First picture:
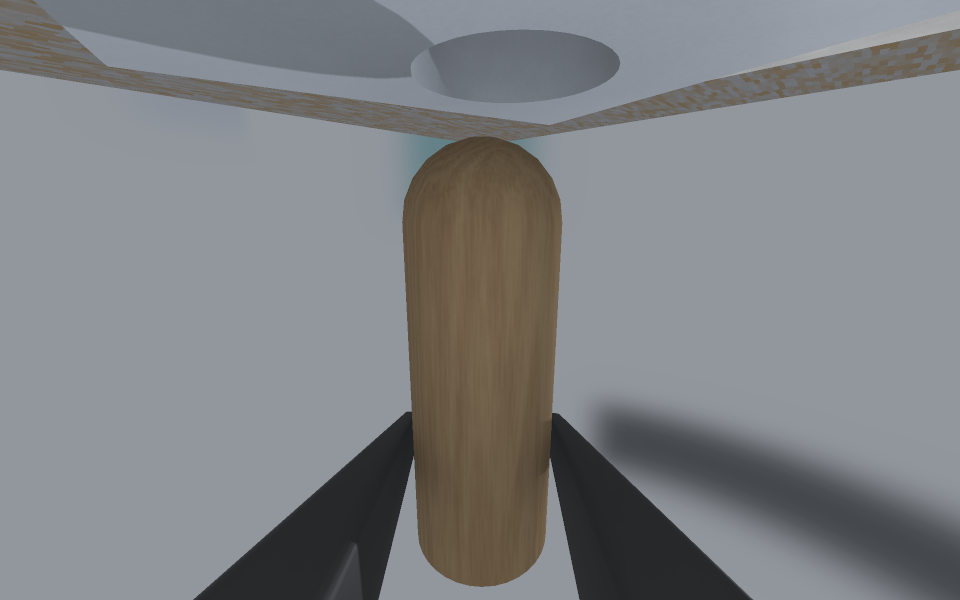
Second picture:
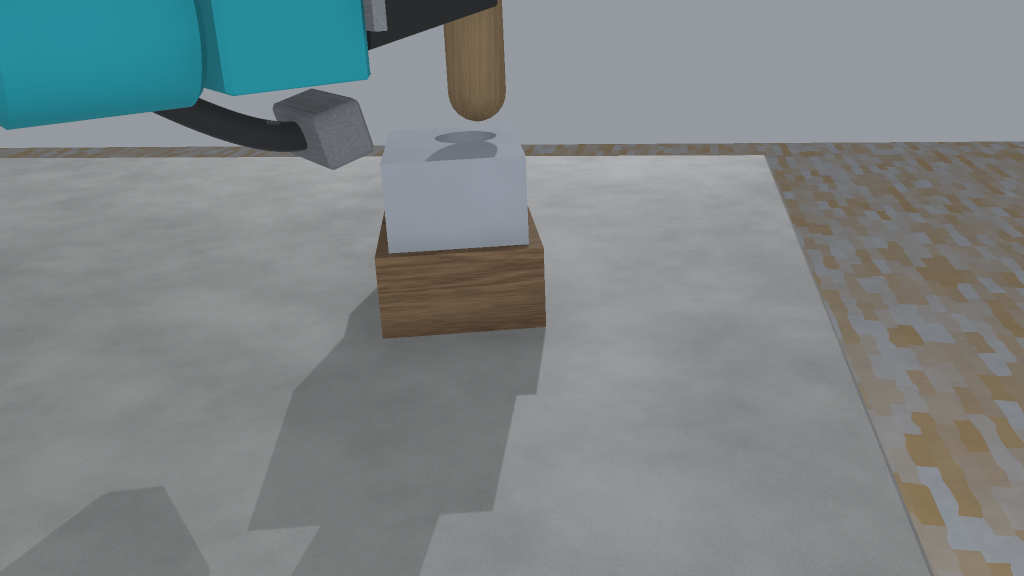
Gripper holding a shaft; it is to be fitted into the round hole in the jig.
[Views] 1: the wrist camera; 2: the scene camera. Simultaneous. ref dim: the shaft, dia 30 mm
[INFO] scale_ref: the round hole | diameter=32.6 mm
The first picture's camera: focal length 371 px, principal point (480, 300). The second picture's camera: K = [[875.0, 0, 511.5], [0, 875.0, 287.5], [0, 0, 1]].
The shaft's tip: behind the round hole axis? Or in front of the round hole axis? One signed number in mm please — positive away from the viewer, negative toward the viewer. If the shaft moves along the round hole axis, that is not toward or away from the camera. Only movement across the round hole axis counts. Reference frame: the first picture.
5.5
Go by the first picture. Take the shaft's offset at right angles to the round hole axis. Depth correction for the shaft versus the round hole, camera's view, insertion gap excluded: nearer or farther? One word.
nearer
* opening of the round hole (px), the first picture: (512, 75)
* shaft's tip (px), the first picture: (482, 139)
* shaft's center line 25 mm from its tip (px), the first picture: (482, 275)
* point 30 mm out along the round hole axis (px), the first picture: (509, 261)
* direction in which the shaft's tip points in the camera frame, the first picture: [0.00, -0.97, -0.25]
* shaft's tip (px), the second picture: (478, 120)
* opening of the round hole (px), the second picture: (465, 136)
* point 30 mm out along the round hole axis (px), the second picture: (462, 78)
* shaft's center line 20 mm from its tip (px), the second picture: (476, 81)
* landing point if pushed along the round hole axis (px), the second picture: (479, 136)
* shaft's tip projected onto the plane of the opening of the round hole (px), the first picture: (482, 86)
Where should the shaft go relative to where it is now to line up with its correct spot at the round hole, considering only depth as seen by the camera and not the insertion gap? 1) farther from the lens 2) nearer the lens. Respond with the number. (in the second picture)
1
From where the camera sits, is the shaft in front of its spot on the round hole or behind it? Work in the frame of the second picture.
in front
